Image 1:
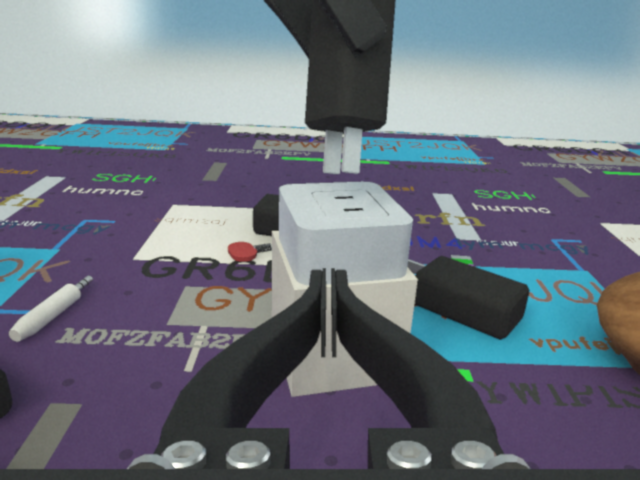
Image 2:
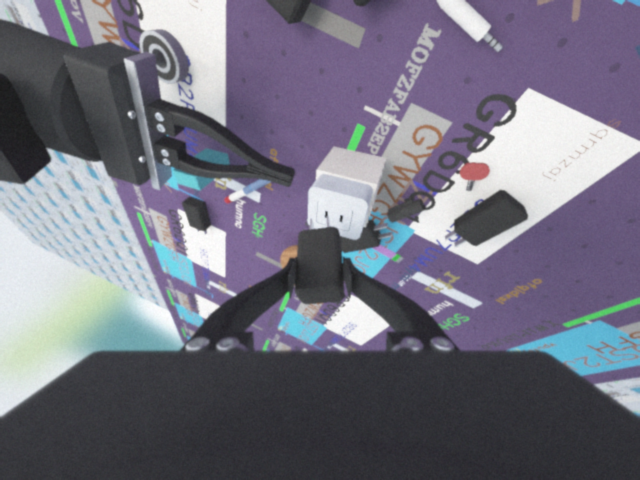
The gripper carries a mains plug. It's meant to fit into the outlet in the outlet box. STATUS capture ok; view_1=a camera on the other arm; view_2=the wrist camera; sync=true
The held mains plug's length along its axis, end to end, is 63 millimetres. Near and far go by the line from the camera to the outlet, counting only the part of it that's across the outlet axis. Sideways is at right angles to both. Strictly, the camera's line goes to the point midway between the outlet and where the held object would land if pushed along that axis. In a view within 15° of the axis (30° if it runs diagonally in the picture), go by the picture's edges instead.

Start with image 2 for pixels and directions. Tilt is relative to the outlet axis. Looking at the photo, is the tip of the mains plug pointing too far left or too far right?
It's pointing too far left.
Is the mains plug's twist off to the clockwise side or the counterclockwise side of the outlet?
counterclockwise
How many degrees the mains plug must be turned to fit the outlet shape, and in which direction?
15° clockwise
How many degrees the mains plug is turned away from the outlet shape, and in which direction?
15° counterclockwise
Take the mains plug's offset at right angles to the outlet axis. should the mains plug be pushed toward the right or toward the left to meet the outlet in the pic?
toward the right
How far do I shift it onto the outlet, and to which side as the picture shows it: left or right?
8.4 mm to the right
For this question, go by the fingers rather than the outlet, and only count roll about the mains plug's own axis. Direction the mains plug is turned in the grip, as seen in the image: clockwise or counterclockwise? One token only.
counterclockwise
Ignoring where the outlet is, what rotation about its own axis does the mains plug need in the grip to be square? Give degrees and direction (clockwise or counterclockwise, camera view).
12° clockwise
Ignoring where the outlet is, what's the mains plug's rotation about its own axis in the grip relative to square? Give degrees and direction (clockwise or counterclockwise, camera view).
12° counterclockwise
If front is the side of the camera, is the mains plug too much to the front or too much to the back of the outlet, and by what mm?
Too much to the front, 3.8 mm.
